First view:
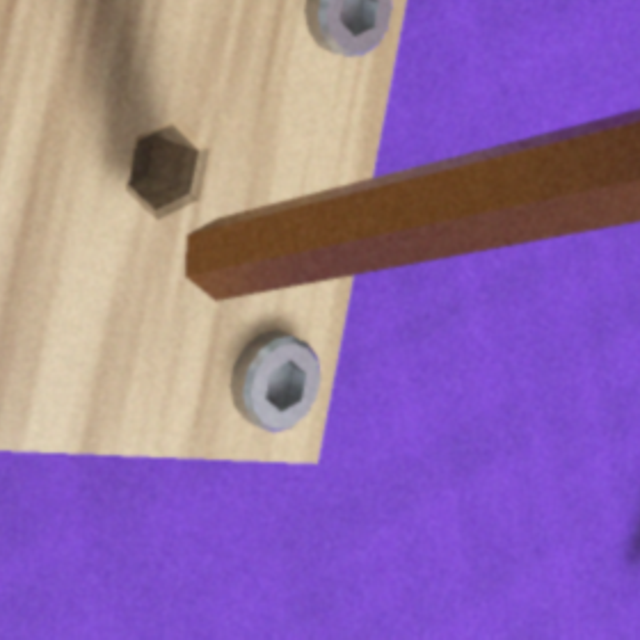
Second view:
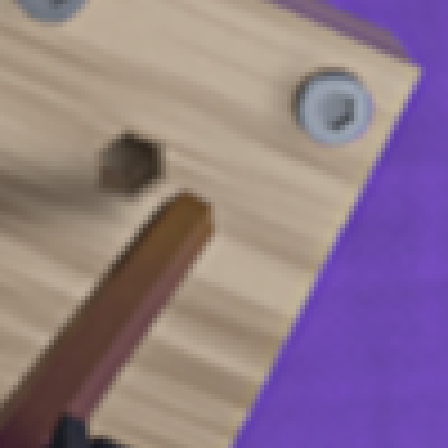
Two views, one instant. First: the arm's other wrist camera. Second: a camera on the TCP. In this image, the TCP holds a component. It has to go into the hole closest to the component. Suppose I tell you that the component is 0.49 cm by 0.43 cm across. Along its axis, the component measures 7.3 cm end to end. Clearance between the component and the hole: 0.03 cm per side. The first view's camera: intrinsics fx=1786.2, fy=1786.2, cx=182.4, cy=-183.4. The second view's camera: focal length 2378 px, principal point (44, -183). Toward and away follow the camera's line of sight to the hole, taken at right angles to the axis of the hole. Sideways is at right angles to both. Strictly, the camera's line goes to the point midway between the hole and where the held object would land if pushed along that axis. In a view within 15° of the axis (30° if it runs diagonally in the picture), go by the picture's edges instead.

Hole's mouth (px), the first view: (168, 168)
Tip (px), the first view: (213, 259)
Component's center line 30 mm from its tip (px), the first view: (540, 186)
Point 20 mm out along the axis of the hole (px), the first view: (361, 238)
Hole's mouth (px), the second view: (130, 166)
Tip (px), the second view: (187, 218)
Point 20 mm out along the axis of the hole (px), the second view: (159, 256)
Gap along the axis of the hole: 7 mm
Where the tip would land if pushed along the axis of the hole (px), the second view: (176, 187)
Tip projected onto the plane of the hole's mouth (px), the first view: (152, 234)
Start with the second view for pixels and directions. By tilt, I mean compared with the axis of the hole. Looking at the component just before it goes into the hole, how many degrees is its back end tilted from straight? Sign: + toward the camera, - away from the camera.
+10°
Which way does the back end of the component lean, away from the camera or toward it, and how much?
Toward the camera, 10 degrees.
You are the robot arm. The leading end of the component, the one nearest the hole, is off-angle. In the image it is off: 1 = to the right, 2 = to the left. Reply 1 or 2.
1
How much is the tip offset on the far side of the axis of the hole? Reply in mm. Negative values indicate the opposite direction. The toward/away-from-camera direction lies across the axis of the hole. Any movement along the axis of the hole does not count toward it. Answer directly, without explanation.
3
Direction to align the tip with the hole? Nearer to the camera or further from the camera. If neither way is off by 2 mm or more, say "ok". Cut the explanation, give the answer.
Nearer
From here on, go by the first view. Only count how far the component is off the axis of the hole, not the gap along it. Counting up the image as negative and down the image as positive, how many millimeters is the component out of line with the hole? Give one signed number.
+4 mm
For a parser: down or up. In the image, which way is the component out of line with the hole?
down
